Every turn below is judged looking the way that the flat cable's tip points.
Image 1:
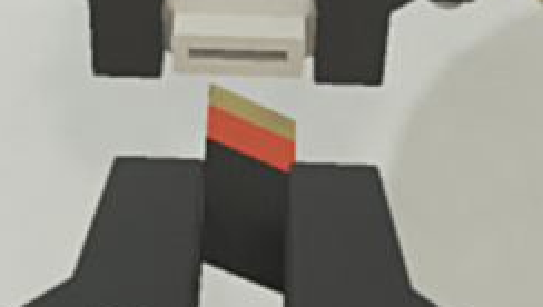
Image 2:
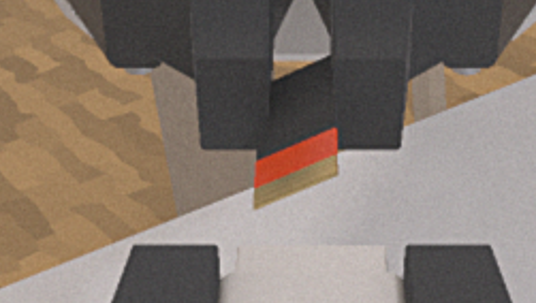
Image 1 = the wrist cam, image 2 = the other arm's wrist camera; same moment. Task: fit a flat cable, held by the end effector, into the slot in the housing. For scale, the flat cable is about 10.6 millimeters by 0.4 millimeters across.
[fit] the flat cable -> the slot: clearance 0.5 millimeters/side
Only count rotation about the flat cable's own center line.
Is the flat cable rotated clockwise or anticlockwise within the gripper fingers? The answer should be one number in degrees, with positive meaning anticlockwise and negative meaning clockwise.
-26
